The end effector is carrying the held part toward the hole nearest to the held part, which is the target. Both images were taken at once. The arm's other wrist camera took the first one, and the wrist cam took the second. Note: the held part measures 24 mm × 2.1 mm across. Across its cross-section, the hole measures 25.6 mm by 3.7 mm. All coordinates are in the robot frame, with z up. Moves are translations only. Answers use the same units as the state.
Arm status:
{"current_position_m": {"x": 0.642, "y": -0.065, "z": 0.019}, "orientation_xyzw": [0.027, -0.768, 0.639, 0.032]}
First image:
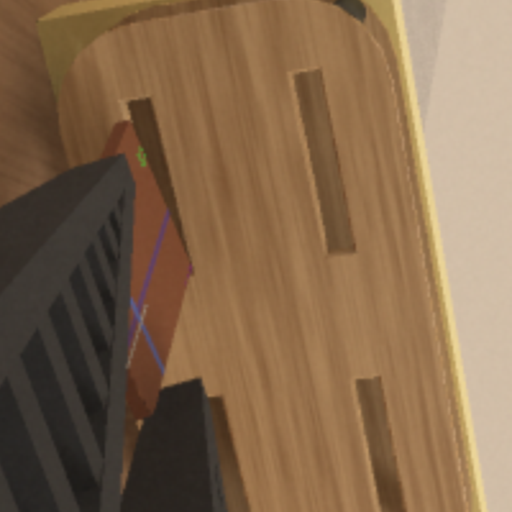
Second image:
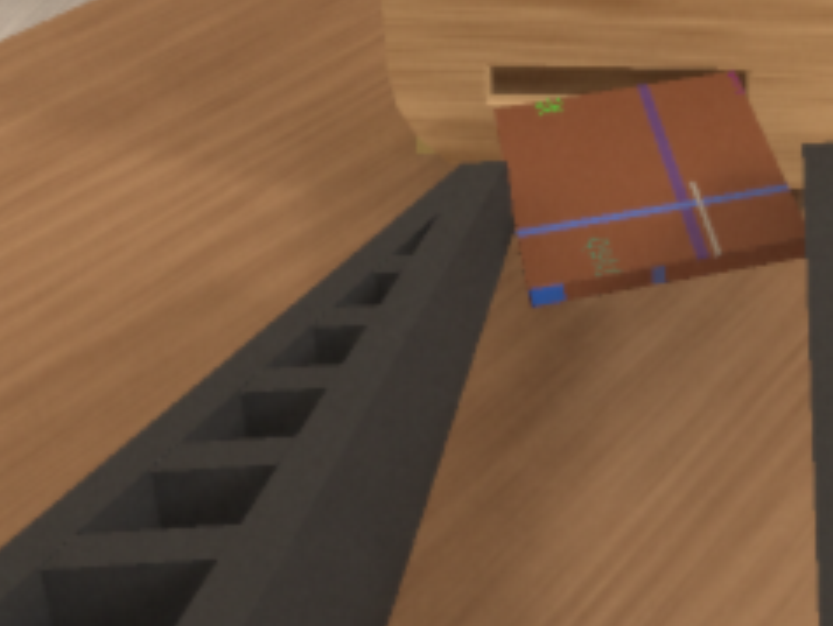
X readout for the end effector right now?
0.642 m

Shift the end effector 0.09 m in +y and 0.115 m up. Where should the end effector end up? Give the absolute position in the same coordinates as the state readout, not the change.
{"x": 0.642, "y": 0.025, "z": 0.134}
